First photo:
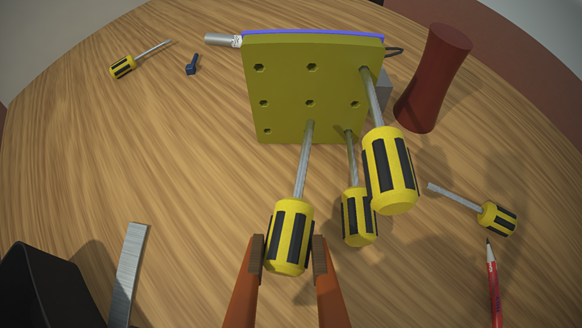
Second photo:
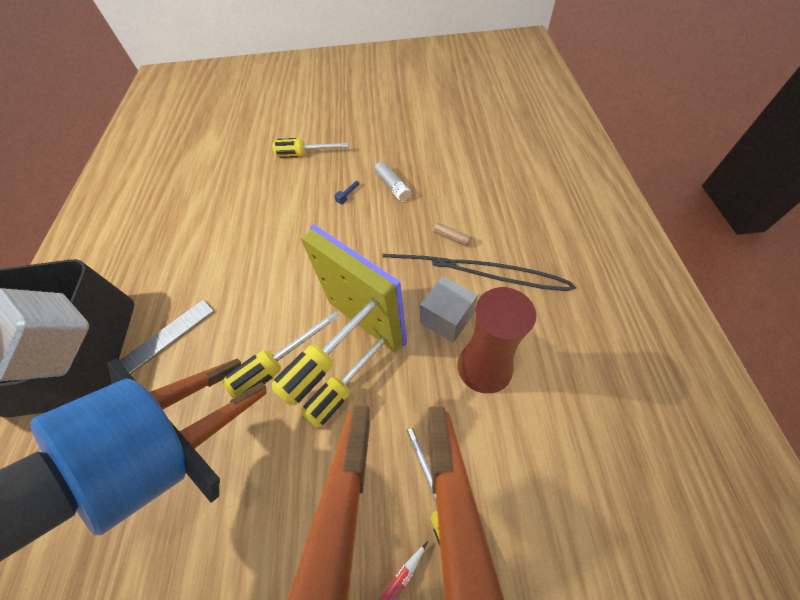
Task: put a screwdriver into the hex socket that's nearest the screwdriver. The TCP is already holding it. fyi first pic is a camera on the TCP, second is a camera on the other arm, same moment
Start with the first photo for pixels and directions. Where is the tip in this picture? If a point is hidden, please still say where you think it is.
(310, 121)
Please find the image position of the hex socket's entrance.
(310, 103)
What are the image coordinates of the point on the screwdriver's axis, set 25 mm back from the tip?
(305, 149)
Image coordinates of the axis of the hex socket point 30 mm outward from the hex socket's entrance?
(311, 134)
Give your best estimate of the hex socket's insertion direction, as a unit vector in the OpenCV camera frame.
[0.01, -0.86, 0.51]
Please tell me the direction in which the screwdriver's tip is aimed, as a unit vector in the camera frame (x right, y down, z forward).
[0.18, -0.84, 0.52]
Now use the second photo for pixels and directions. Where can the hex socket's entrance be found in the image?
(351, 300)
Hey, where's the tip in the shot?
(337, 313)
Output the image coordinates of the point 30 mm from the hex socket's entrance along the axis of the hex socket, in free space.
(327, 323)
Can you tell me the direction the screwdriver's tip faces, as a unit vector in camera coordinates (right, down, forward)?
[0.76, -0.57, 0.31]
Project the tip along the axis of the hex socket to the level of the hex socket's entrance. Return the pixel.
(351, 300)
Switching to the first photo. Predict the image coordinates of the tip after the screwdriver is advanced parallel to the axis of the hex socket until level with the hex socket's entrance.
(310, 103)
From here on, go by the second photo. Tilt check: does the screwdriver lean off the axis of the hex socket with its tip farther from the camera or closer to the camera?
closer
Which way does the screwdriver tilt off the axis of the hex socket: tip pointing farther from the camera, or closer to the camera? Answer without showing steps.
closer
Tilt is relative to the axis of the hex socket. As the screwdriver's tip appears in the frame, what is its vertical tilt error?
Tip tilted down
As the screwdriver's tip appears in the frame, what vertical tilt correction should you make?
Tip tilted up
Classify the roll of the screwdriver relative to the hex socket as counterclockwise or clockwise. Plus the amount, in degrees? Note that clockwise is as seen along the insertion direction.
Hard to tell from this view: somewhere between 14° clockwise and 22° counterclockwise. I'd look again from closer, or from another side.
